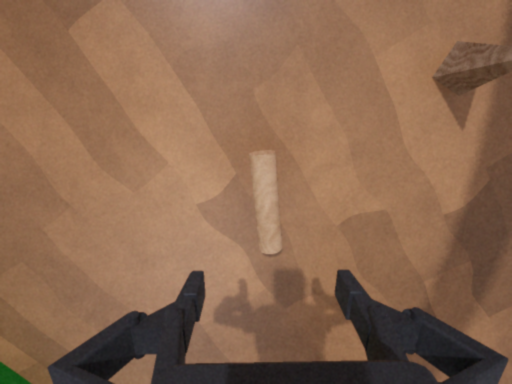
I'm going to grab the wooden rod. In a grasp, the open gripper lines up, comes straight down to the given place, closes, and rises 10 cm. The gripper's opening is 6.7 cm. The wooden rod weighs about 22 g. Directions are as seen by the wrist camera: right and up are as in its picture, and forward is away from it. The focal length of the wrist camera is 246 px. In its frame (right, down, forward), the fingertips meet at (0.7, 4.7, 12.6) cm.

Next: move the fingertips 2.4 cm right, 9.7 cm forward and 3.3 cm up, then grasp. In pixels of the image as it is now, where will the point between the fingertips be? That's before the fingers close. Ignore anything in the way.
(290, 207)

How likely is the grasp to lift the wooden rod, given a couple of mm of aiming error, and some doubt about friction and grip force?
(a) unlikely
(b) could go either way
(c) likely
b
